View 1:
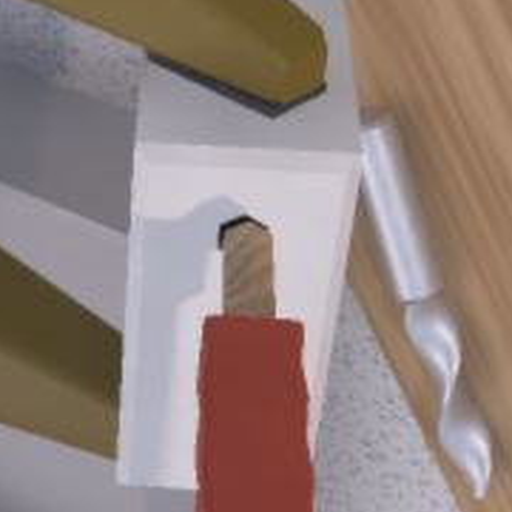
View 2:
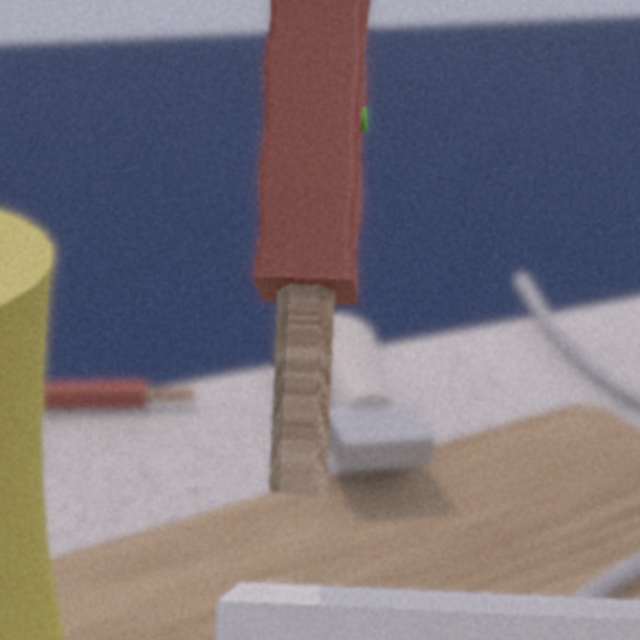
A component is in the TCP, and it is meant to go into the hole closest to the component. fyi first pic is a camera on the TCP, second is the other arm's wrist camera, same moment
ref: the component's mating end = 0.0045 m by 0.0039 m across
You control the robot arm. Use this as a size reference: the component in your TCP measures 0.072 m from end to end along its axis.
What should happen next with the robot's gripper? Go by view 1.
Move the component 4.1 mm away from the camera. Then guide it straight in.
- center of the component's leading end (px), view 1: (247, 242)
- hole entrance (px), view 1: (242, 237)
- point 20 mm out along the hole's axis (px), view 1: (244, 377)
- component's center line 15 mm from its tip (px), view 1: (249, 352)
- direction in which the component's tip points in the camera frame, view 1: [0.10, -0.64, 0.76]
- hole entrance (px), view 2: (346, 587)
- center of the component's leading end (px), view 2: (297, 493)
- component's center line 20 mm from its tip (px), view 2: (309, 236)
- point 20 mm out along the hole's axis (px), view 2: (358, 328)
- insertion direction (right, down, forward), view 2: [-0.04, 1.00, -0.04]
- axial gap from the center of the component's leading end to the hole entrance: 7.1 mm
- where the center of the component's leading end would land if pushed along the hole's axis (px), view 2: (292, 585)
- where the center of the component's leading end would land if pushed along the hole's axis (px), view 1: (246, 198)
